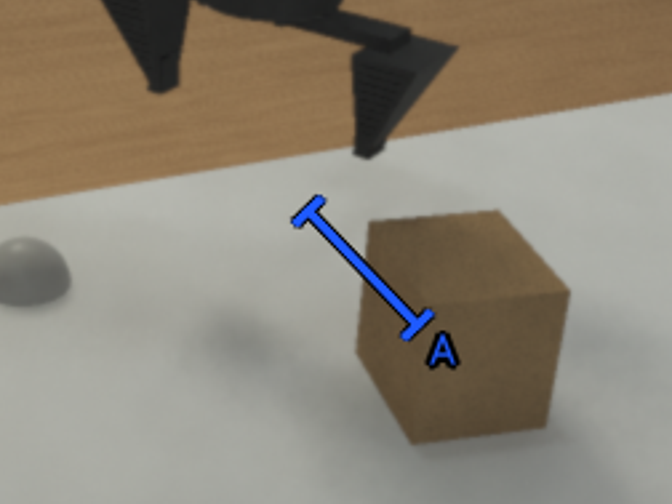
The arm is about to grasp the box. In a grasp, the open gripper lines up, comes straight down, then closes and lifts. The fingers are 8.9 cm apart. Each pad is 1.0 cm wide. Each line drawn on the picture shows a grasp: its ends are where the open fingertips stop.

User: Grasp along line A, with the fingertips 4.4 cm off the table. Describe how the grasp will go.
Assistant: A finger hits the box on the way in.
